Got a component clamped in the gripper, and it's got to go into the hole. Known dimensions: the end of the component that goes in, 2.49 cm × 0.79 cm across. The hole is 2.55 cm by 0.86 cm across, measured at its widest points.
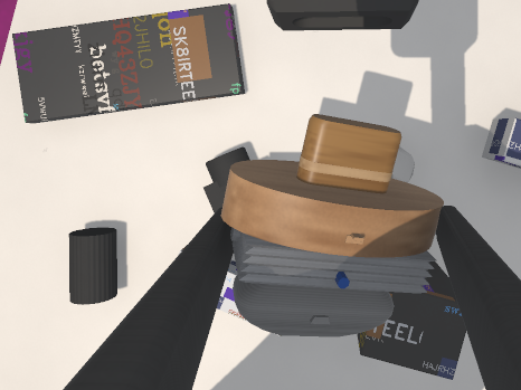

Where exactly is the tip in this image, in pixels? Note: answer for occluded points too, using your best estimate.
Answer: (357, 123)
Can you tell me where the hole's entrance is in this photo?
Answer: (342, 22)
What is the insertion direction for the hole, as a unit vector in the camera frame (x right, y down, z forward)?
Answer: [-0.01, -1.00, 0.07]
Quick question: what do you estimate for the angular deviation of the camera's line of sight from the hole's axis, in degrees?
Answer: 72 degrees
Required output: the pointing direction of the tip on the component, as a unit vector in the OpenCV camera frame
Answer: [0.22, -0.95, -0.20]
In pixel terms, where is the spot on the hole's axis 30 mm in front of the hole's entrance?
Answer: (343, 139)
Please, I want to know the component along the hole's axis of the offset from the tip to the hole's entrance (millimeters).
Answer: 26 mm
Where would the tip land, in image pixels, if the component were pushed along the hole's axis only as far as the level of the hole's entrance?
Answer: (356, 21)
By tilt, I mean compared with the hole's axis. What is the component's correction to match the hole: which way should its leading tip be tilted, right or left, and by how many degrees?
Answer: Left, 14 degrees
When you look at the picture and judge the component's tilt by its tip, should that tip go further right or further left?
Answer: The tip should go further left.
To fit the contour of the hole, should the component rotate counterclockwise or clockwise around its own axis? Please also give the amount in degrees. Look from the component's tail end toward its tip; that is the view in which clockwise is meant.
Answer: Counterclockwise, 19 degrees
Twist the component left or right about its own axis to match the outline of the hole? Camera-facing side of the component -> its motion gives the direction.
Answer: Left
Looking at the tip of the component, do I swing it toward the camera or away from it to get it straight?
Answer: Away
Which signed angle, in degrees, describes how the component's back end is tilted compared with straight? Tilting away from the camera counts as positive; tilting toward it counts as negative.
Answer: +15°
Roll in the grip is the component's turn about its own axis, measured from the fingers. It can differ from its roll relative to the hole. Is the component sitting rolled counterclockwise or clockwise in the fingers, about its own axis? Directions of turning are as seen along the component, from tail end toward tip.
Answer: Clockwise
